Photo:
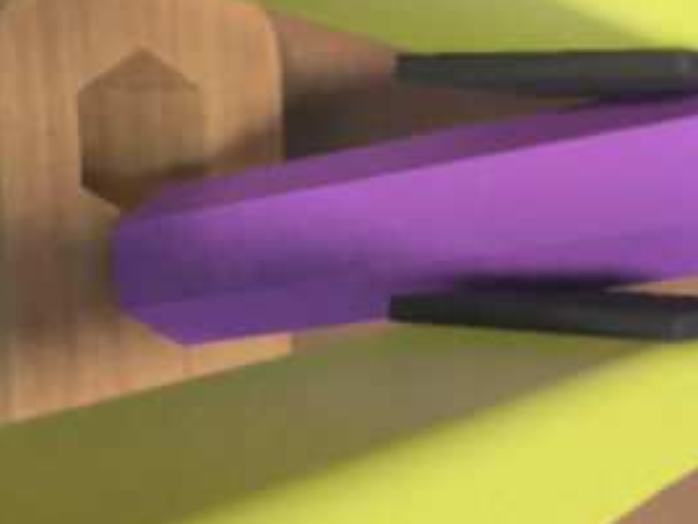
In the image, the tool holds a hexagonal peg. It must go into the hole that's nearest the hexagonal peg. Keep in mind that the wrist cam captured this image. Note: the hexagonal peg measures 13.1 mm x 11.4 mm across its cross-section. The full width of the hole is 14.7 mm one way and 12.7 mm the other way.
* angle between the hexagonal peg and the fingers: 89°
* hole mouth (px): [145, 136]
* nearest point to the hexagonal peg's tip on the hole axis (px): [171, 137]
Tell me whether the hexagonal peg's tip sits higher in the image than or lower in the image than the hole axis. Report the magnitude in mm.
lower, 10.4 mm
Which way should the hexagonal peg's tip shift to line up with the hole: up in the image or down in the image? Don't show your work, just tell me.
up
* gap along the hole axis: 2.8 mm
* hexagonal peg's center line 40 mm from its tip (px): [588, 196]
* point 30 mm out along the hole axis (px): [445, 139]
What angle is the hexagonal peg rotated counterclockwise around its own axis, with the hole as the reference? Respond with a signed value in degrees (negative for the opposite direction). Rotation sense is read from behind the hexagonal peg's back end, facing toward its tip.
-5
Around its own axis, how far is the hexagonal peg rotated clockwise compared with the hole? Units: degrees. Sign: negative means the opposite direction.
+5
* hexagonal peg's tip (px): [174, 266]
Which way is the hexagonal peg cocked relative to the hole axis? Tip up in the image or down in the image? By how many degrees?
down, 9°
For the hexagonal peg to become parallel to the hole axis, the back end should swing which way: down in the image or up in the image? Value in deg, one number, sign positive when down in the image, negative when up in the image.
+9
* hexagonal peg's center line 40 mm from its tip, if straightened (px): [597, 291]
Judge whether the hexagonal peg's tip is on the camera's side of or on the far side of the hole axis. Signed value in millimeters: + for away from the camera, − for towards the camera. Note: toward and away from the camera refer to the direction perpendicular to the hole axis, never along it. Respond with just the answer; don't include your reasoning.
+0.9
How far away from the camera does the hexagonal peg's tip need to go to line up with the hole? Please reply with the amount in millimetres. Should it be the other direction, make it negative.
-0.9
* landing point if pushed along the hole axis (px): [148, 264]
